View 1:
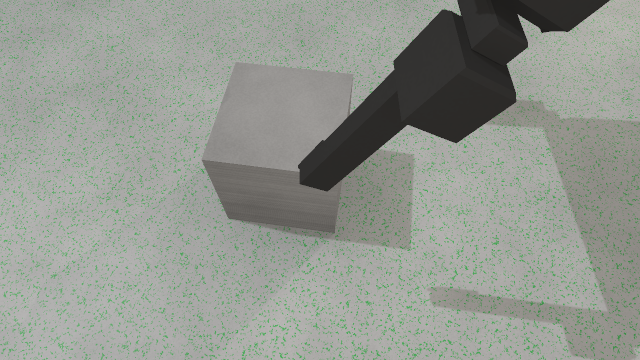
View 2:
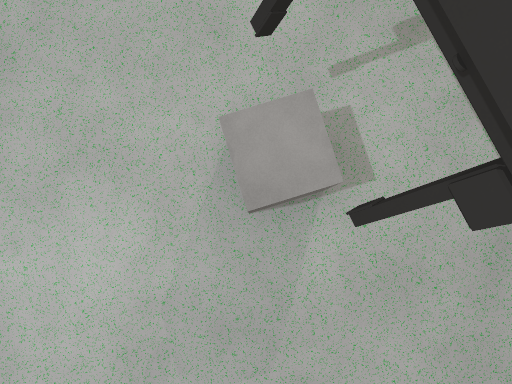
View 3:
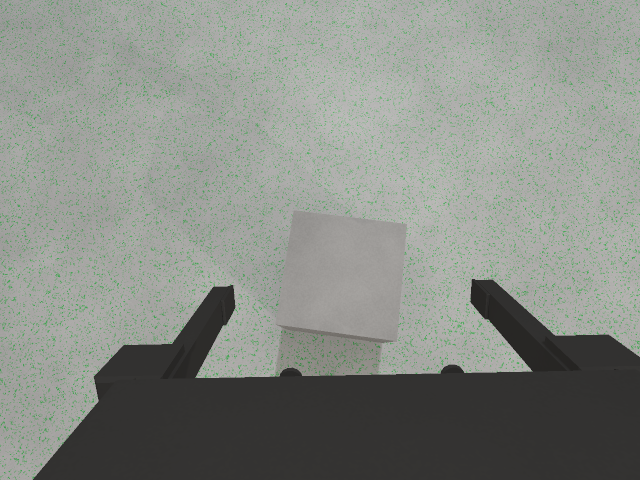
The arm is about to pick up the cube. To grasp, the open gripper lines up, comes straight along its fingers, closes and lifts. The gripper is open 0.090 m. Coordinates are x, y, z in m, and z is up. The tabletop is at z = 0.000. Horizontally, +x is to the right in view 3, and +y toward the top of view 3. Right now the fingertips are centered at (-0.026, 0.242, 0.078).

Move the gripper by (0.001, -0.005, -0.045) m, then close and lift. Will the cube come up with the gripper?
Yes
